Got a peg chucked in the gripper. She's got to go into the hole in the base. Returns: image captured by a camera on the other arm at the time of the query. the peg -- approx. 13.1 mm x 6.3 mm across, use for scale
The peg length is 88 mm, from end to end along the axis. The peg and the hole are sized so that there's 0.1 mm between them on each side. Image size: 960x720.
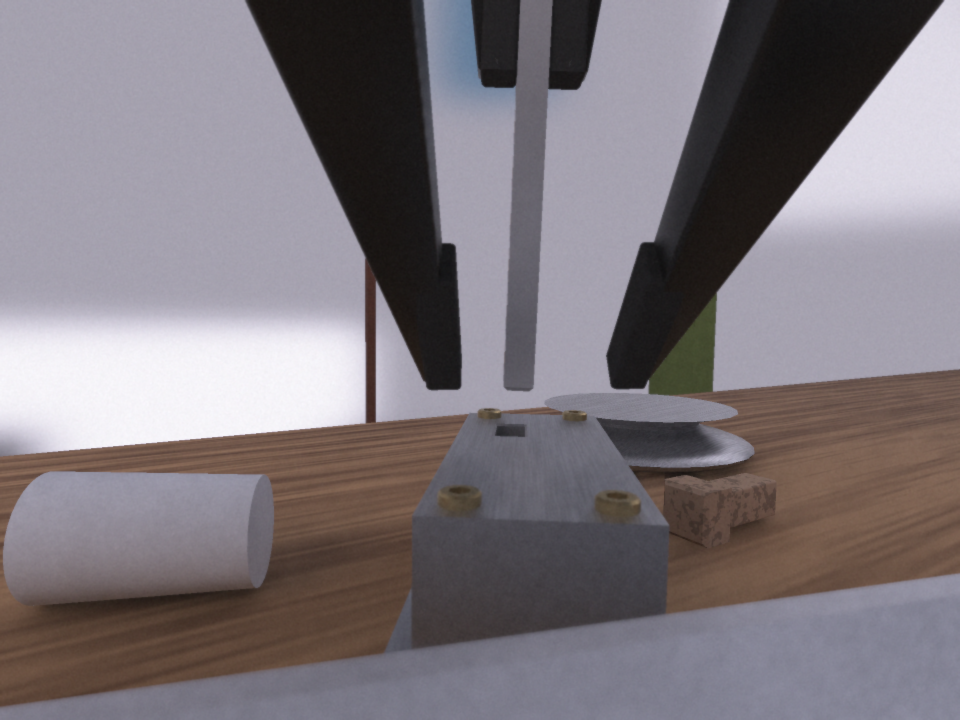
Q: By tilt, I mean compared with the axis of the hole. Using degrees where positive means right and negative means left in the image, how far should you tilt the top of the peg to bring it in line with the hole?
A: -2°
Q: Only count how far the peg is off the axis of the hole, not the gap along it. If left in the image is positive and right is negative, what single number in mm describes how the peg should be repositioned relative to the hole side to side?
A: +1 mm
